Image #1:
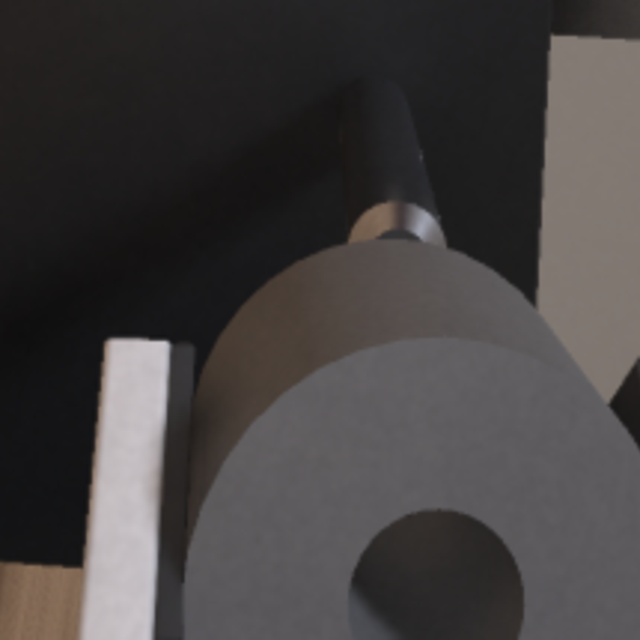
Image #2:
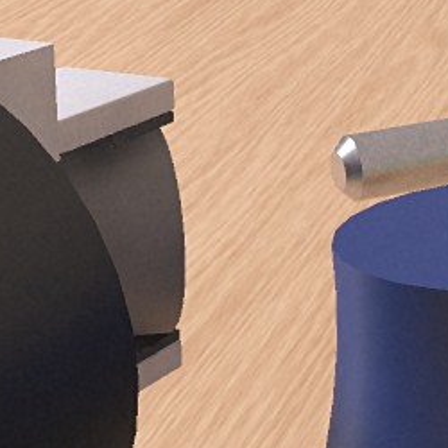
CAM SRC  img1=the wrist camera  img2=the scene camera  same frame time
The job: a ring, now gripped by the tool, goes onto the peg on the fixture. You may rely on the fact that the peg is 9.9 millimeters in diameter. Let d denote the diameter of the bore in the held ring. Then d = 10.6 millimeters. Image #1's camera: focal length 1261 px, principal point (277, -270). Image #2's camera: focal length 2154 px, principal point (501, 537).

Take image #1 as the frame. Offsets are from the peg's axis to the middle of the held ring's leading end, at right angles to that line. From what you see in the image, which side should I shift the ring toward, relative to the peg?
The right

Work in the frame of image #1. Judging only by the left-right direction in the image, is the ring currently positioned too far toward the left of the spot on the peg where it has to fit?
Yes

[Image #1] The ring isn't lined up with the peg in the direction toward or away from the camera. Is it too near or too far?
Too far

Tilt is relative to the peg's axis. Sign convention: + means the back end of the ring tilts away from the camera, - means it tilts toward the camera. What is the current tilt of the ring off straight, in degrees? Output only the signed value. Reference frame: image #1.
-4

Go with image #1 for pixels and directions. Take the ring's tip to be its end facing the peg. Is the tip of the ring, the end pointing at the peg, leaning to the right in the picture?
No

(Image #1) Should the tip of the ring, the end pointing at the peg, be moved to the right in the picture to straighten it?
Yes

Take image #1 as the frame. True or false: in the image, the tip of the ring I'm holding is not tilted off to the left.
False
